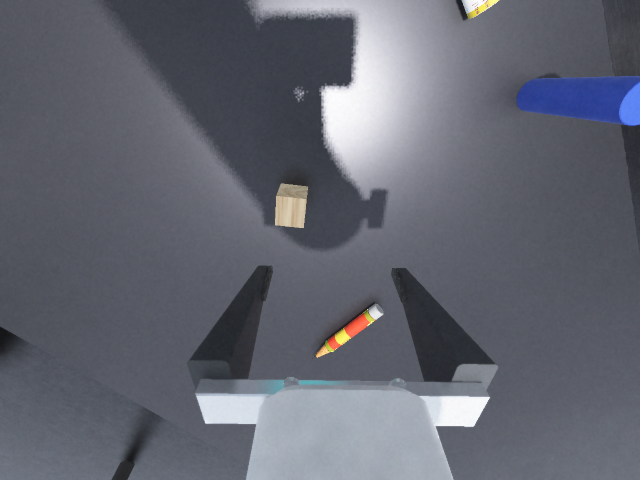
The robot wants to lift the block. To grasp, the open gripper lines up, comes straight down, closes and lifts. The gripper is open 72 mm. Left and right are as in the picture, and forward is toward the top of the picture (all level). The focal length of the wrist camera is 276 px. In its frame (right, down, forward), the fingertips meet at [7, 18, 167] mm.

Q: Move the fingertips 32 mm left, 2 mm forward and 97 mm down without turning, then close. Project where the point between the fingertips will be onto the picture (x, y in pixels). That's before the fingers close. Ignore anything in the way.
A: [292, 205]

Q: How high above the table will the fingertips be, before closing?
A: 17 mm

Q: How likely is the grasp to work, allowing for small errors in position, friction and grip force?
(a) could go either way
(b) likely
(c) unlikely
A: b
